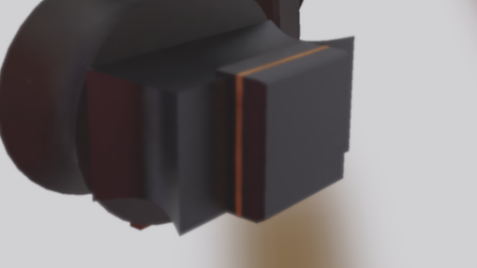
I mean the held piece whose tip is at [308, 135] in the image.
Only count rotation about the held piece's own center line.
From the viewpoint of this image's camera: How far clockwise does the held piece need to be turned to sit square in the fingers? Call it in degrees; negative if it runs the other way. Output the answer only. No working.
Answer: -4

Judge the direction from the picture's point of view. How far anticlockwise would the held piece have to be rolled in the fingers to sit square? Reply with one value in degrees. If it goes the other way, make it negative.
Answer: +4

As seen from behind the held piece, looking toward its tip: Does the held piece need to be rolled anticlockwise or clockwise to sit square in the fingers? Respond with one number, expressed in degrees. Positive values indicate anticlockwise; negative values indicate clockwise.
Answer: -4

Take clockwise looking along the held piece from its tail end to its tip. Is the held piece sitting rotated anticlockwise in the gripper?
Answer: yes
